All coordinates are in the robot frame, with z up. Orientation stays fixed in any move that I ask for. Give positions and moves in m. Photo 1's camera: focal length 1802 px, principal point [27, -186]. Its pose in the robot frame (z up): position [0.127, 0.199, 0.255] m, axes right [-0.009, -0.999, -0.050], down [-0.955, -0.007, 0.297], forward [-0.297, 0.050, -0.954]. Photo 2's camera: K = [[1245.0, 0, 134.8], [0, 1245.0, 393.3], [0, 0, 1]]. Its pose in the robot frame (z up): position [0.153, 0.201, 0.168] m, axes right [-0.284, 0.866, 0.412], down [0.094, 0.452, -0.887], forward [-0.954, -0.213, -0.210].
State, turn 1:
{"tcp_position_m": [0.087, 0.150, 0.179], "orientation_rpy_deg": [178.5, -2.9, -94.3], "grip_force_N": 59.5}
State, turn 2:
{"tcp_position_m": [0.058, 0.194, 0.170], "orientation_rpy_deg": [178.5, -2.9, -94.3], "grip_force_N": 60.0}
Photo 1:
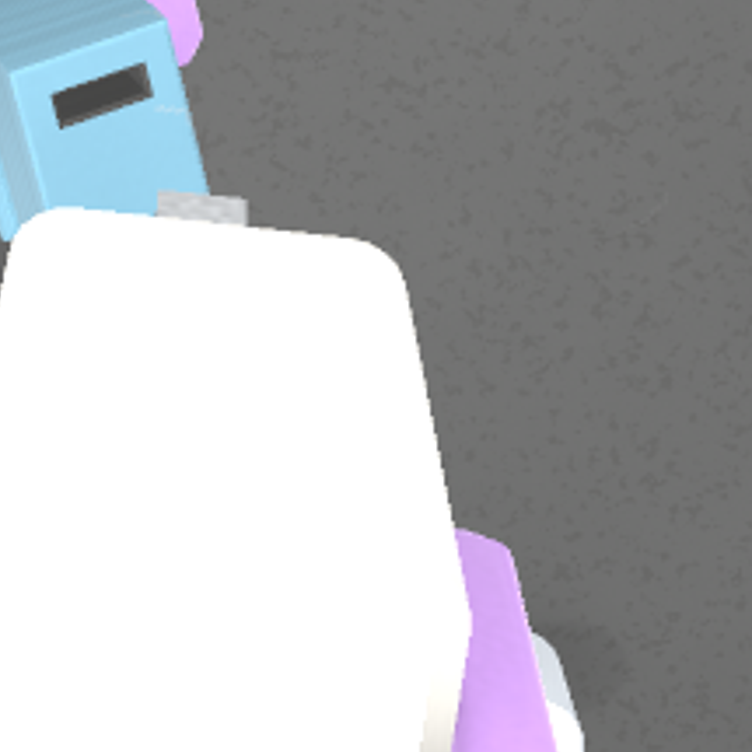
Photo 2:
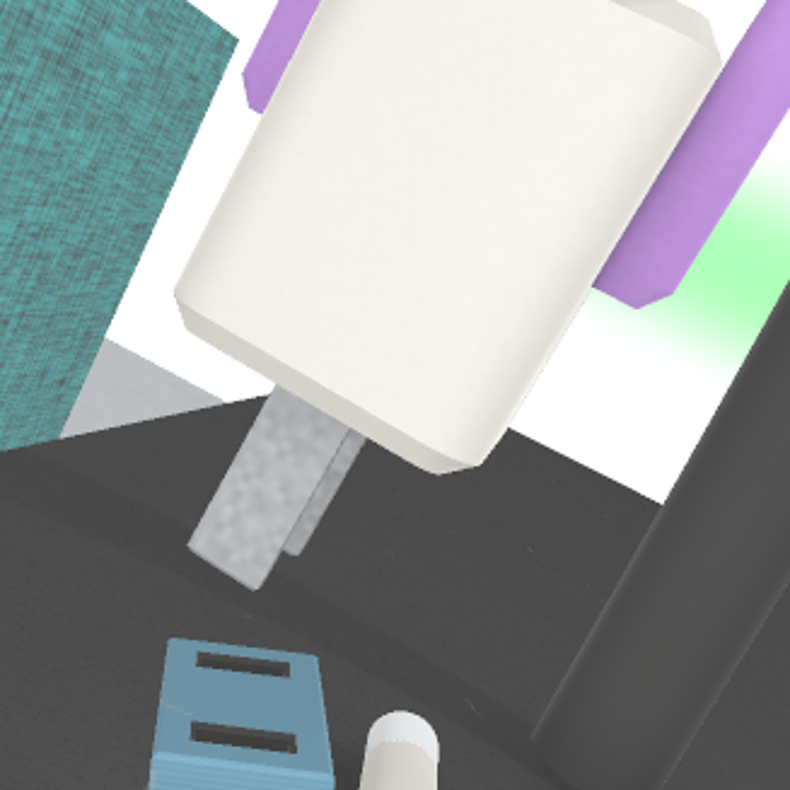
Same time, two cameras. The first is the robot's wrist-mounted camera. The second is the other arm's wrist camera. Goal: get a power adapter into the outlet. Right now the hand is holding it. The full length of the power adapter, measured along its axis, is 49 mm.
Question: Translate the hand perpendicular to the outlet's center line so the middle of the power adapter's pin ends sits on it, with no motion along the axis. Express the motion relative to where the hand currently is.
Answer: [0.005, 0.002, 0.000]
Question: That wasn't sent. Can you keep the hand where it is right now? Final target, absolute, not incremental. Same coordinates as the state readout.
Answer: [0.058, 0.194, 0.170]
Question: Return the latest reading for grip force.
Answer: 60.0 N
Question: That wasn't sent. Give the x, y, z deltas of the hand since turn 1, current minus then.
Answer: [-0.029, 0.044, -0.009]
